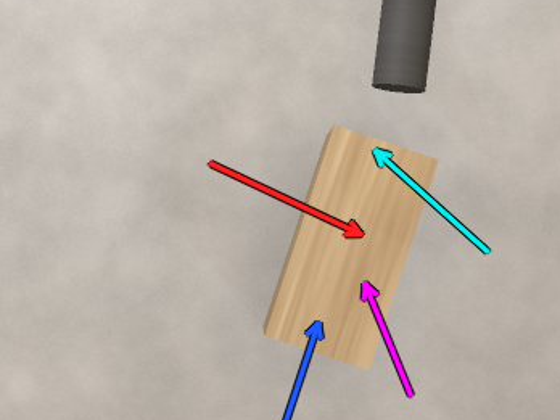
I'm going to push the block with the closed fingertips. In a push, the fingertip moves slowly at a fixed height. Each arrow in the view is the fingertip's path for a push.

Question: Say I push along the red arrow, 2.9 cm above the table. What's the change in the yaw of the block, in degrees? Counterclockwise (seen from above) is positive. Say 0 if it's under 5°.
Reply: -20
